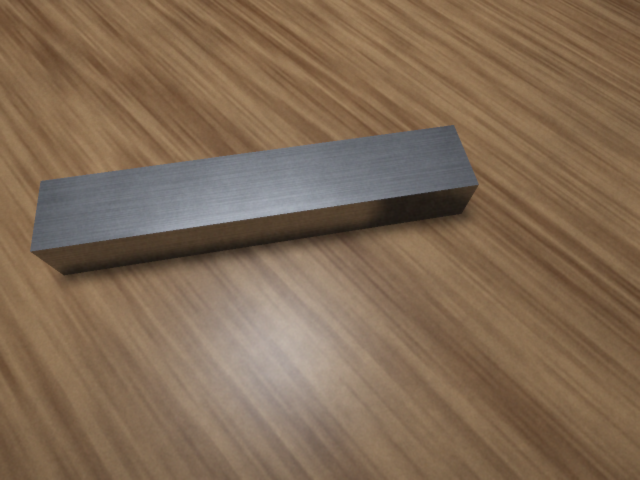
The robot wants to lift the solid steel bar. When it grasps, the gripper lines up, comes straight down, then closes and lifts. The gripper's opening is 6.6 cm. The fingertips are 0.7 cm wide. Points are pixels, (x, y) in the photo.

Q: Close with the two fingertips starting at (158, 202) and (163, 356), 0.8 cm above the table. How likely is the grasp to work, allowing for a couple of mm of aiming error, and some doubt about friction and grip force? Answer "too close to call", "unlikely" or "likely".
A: unlikely
